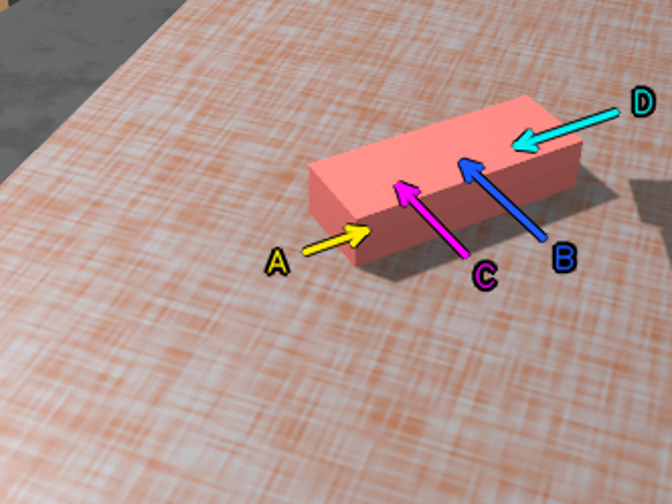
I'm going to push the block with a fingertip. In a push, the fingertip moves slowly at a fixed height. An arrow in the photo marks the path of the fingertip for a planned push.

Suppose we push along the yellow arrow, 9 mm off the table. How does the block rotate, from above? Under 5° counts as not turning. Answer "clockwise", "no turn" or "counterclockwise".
no turn
